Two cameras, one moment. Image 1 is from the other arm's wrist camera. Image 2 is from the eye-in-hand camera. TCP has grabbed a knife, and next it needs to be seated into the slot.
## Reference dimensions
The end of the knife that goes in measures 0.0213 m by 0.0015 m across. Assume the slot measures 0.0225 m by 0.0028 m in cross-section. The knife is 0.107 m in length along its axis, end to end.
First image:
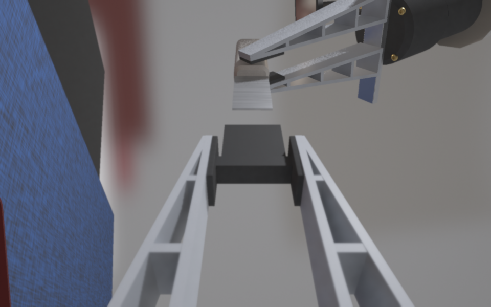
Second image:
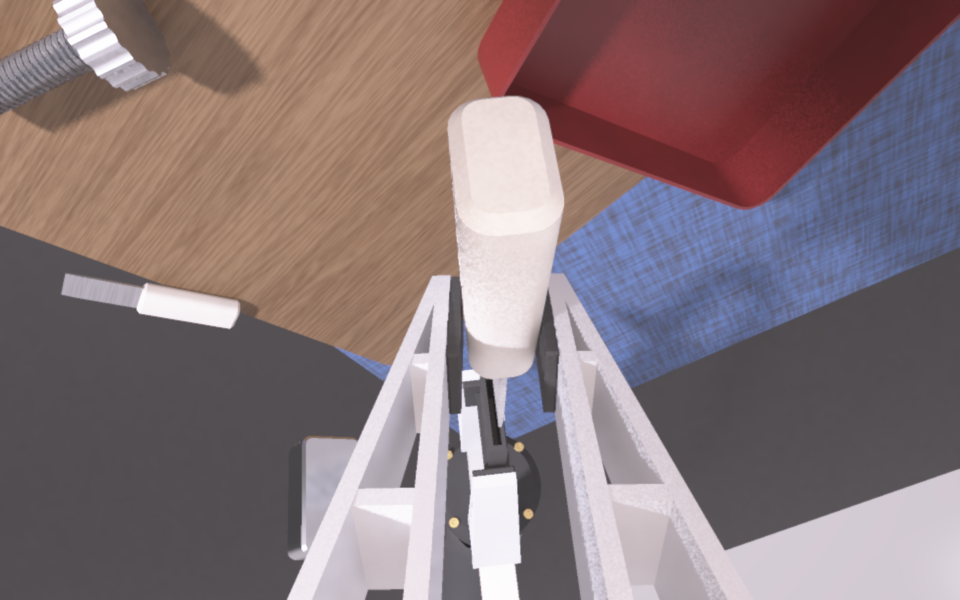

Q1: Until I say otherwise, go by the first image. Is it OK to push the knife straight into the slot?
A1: Yes. It's lined up and straight, so guide it straight in.

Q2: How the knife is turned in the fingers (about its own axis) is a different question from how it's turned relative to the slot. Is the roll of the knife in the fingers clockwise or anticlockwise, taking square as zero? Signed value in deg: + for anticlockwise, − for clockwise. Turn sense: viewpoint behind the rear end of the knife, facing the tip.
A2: 6
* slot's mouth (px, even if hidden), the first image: (252, 129)
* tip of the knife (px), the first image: (252, 109)
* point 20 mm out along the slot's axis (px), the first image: (251, 110)
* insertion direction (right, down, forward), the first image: [0.00, 0.56, -0.83]
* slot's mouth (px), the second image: (493, 409)
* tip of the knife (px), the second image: (495, 390)
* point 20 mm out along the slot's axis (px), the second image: (494, 390)
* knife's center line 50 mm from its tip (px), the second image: (498, 322)
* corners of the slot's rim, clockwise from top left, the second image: (484, 375), (493, 375), (502, 444), (493, 445)
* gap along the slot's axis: 21.5 mm
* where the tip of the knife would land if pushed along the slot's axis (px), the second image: (494, 410)
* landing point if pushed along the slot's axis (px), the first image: (253, 130)

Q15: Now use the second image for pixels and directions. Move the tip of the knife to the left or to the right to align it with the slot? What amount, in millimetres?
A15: left, 0.4 mm
